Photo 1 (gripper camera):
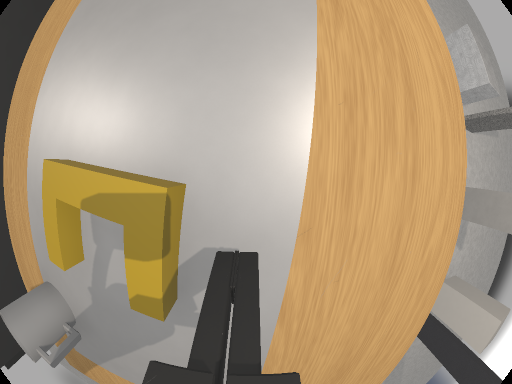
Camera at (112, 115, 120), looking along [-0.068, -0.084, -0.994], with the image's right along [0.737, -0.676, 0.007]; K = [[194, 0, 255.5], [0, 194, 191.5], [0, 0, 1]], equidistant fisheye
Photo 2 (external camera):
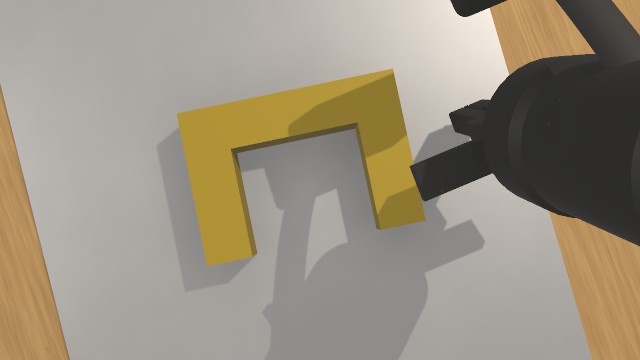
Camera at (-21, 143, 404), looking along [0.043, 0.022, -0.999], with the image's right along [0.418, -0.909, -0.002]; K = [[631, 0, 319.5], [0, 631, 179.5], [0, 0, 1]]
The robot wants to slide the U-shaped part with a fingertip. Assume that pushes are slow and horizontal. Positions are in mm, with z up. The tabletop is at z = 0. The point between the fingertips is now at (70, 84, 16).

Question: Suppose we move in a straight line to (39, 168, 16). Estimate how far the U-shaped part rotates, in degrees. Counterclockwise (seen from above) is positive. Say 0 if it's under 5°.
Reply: 16

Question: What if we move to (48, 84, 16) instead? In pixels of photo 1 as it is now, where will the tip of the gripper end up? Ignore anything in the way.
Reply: (213, 278)

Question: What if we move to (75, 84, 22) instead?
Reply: (242, 259)

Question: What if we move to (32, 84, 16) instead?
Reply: (196, 290)
